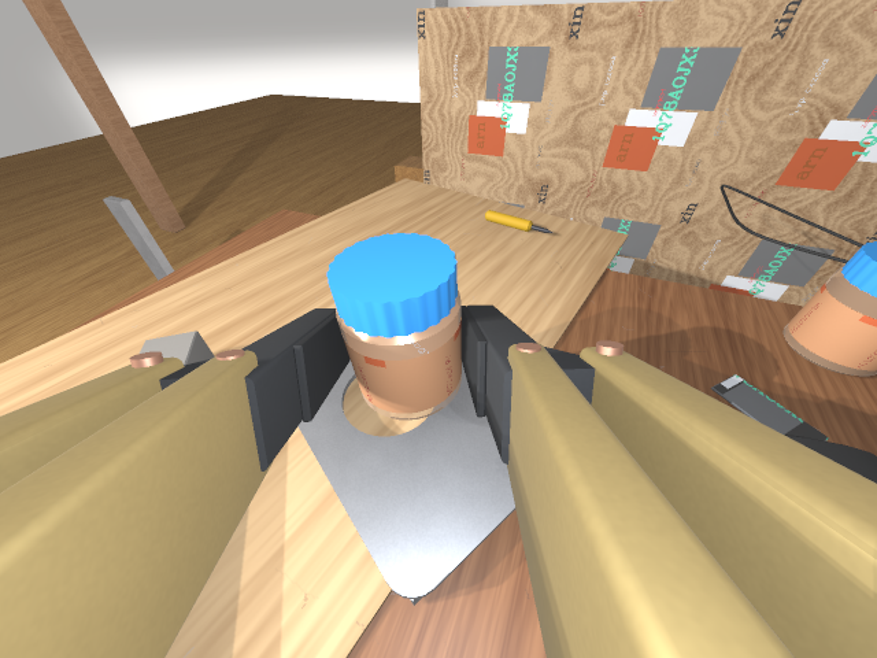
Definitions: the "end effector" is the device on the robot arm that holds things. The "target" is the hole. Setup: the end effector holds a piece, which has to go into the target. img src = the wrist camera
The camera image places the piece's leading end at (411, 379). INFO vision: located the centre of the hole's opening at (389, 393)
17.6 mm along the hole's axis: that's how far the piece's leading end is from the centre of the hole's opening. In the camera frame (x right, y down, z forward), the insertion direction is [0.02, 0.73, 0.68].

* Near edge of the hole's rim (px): (394, 435)
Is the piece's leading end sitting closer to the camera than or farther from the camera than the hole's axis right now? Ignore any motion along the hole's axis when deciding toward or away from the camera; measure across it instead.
Closer
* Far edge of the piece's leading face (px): (406, 348)
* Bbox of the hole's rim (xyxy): [342, 358, 436, 436]
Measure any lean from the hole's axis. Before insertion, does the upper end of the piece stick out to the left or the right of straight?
left
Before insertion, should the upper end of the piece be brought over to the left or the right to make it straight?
right
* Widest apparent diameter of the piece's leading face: 90 px
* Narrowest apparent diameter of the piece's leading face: 70 px
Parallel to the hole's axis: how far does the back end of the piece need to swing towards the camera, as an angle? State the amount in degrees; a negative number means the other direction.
+1
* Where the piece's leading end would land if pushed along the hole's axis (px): (414, 405)
